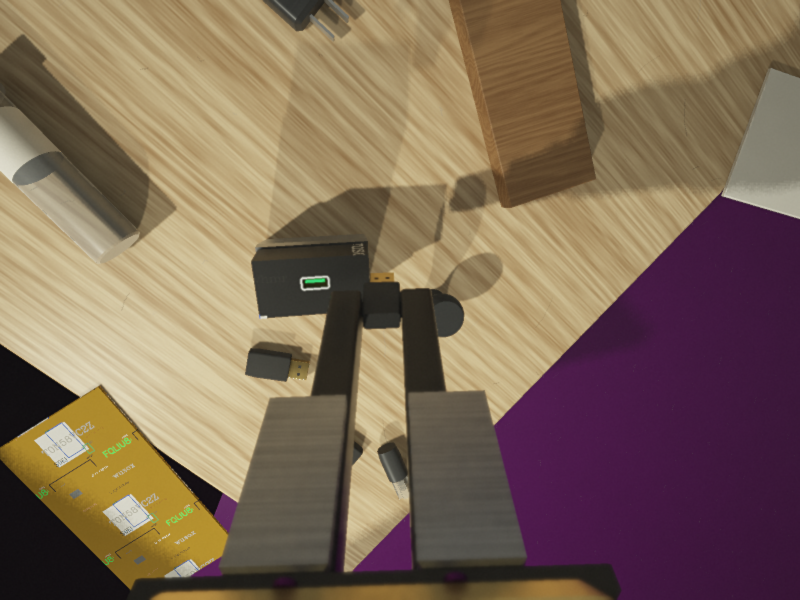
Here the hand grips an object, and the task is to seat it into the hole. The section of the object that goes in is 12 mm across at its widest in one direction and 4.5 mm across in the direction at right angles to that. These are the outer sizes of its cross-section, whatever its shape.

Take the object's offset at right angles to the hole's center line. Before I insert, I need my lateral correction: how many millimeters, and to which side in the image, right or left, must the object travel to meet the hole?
33.8 mm, left
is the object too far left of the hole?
no
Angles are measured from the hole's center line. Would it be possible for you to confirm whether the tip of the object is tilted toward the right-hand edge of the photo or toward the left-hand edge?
It is tilted toward the right-hand edge.
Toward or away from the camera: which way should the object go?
Away from the camera
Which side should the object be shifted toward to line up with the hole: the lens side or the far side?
the far side
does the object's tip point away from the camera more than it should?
no
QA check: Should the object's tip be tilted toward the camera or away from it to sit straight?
The tip should be tilted 11° away from the camera.
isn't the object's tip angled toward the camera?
yes
